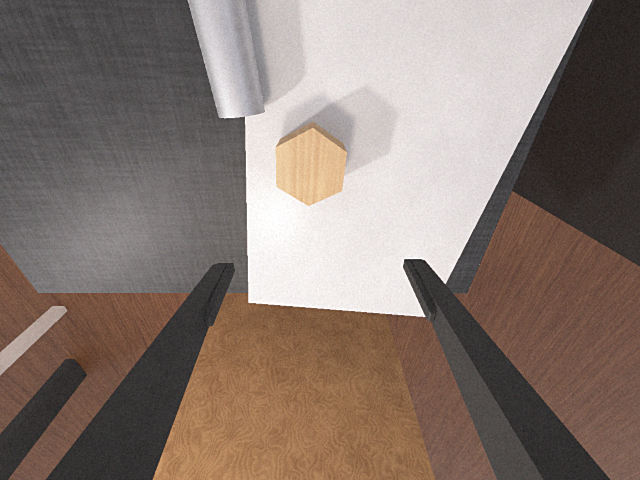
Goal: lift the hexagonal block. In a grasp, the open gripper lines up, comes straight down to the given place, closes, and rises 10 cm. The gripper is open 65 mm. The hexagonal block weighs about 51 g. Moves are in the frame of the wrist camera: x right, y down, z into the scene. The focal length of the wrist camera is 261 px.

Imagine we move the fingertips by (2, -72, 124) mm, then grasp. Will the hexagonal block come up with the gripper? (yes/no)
no
